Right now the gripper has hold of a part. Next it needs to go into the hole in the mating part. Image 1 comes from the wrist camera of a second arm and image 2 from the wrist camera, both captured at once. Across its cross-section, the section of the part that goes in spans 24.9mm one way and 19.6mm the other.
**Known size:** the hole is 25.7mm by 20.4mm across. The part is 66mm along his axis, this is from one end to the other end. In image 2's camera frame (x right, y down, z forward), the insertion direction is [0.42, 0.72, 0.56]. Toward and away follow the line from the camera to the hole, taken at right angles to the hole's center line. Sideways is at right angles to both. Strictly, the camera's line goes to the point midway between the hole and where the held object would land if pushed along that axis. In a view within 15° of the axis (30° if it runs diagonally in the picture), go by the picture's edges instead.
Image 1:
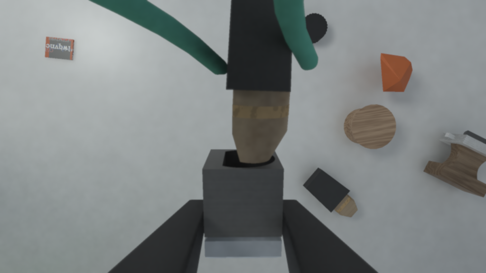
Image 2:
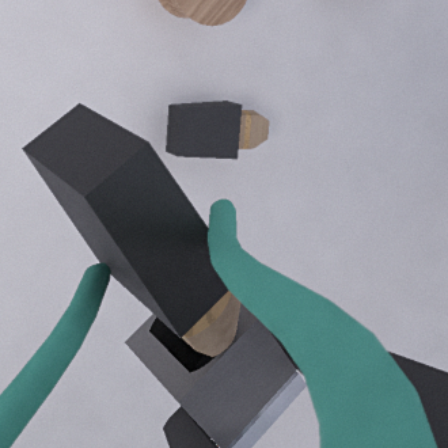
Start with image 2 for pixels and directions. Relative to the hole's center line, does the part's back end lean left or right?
Right
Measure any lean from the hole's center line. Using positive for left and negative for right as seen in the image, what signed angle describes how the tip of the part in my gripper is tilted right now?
2°
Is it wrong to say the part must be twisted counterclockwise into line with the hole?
Yes
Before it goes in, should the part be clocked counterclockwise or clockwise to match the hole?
clockwise
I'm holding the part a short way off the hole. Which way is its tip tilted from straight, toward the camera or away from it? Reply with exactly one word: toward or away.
away
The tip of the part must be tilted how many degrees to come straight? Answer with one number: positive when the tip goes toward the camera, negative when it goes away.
+2°
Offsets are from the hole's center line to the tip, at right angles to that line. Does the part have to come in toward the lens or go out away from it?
out
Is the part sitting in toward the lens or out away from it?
in
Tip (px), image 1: (250, 156)
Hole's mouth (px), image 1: (242, 157)
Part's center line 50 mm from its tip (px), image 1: (257, 9)
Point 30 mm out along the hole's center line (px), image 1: (242, 81)
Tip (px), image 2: (210, 333)
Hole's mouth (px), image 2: (189, 330)
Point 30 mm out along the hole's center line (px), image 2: (133, 260)
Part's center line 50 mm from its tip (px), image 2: (119, 200)
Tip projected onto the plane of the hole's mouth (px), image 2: (215, 339)
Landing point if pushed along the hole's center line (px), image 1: (250, 164)
